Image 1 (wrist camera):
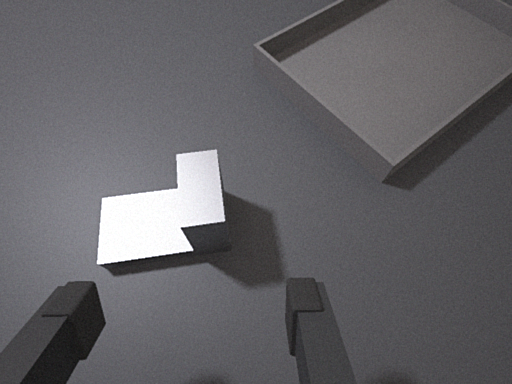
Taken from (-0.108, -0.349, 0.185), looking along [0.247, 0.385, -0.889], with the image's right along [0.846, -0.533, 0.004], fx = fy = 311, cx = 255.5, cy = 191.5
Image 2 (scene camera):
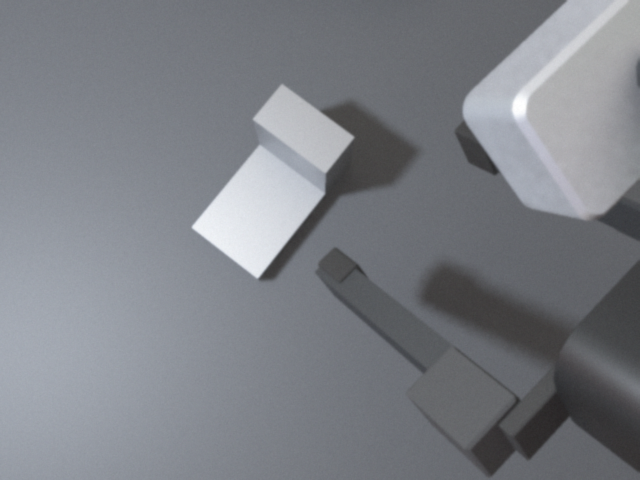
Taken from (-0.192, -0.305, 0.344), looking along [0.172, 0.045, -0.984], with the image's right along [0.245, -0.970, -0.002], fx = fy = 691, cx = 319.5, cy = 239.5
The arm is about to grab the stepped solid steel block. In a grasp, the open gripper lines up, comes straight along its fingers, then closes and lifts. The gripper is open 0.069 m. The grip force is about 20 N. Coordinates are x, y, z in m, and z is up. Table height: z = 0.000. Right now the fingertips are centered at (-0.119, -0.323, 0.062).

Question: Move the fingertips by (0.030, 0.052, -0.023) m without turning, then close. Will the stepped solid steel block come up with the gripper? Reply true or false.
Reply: true

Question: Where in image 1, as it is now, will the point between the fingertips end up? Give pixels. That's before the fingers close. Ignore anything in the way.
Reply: (206, 189)

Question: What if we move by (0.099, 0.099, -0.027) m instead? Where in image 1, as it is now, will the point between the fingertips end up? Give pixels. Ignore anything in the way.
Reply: (267, 87)

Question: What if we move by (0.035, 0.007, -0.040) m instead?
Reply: (260, 263)
